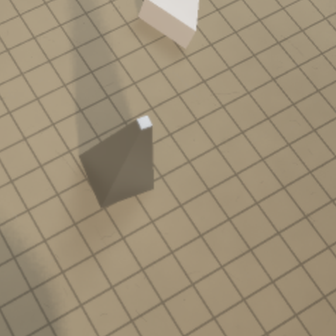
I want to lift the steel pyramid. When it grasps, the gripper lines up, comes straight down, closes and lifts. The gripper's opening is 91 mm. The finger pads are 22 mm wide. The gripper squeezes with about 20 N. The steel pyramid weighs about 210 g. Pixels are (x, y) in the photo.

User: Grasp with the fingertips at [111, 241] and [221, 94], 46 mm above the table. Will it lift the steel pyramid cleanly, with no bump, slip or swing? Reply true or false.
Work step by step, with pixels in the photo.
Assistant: Way in: clear.
The fingers overlap it by 6 mm from their tips.
They meet a corner or a slope.
That's too steep for friction to hold.
Answer: false
